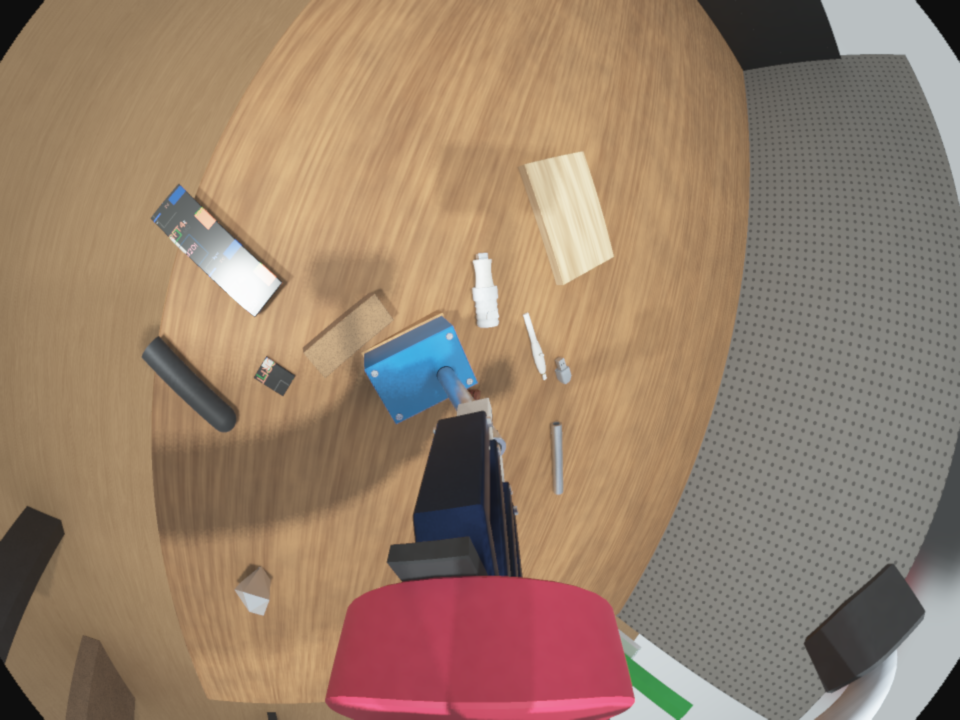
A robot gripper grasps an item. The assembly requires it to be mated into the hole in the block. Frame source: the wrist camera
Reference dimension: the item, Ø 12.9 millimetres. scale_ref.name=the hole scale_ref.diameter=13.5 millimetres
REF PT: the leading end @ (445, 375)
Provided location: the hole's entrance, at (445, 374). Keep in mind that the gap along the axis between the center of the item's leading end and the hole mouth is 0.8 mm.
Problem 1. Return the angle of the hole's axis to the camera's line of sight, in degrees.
24
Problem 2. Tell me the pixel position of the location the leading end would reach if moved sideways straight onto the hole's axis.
(445, 375)
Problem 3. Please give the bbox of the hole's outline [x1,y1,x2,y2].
[436, 366, 454, 383]
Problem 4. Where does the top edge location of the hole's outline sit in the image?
(445, 366)
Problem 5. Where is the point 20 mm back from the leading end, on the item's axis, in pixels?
(452, 385)
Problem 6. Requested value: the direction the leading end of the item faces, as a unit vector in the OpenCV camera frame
[-0.31, -0.31, 0.90]
